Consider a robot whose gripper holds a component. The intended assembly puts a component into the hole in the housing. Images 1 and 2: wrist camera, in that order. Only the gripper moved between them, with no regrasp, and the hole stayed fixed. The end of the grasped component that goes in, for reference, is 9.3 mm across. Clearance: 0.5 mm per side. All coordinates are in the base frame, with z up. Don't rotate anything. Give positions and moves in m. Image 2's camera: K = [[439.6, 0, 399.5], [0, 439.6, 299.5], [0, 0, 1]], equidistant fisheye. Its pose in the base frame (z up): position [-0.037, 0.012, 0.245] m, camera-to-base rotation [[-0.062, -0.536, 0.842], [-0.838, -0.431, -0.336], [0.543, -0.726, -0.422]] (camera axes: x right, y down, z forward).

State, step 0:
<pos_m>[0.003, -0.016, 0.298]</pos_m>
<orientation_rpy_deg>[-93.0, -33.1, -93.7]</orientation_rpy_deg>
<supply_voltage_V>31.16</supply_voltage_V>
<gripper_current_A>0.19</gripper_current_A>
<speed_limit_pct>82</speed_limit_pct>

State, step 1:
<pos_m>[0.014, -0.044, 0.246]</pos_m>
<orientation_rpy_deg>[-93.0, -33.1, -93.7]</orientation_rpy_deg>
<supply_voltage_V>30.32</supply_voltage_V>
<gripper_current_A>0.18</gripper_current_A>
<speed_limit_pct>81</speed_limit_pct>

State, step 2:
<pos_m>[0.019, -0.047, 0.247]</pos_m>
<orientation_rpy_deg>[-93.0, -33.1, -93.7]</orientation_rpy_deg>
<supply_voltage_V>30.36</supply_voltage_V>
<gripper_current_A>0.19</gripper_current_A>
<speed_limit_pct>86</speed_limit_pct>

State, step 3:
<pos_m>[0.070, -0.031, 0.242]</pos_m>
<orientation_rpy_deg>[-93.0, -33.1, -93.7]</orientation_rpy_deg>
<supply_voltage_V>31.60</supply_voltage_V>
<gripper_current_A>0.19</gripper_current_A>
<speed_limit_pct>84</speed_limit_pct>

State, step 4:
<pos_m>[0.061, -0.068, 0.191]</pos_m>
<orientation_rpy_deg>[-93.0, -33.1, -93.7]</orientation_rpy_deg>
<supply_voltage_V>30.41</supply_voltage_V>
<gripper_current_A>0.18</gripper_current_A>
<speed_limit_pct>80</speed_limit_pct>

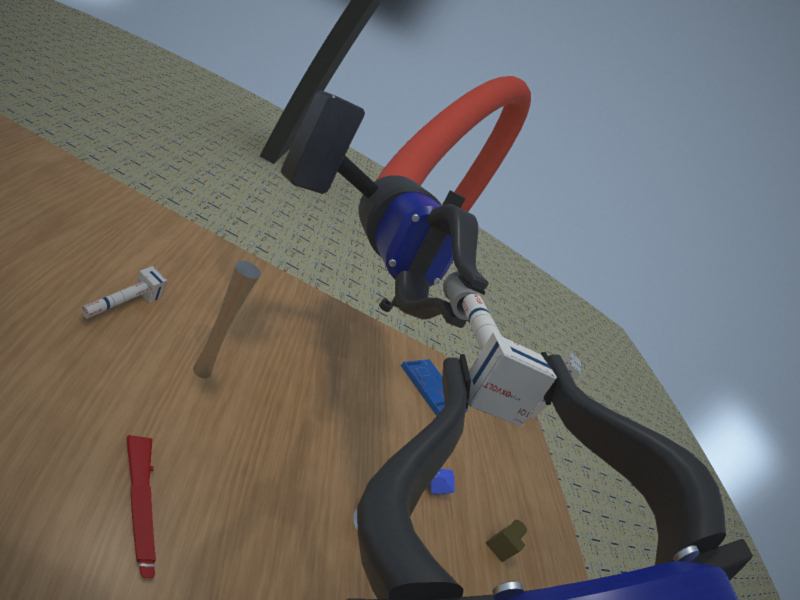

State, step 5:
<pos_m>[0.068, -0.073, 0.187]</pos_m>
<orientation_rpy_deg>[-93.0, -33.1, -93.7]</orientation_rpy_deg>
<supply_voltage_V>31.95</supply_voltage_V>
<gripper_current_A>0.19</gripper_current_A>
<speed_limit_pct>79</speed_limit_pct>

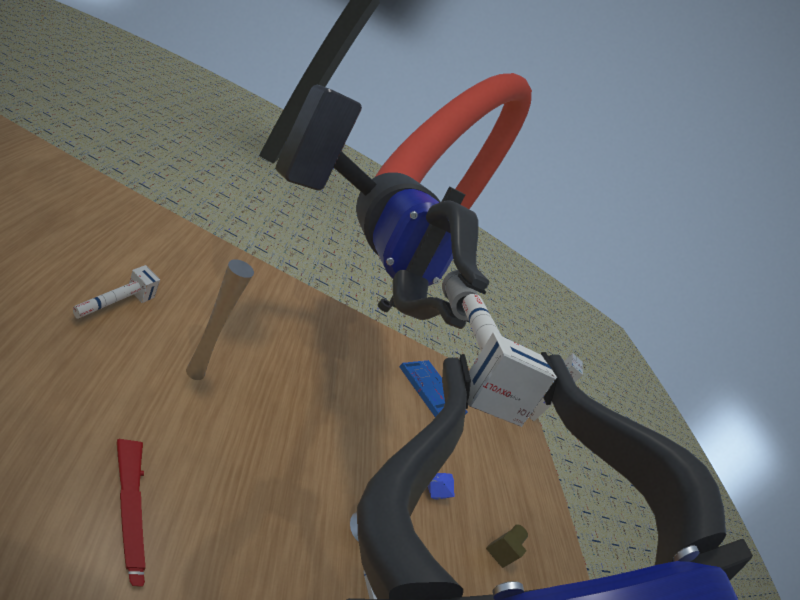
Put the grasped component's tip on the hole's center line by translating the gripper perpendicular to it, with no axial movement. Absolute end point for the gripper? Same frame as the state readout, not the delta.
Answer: [0.067, -0.074, 0.183]

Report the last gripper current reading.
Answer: 0.19 A
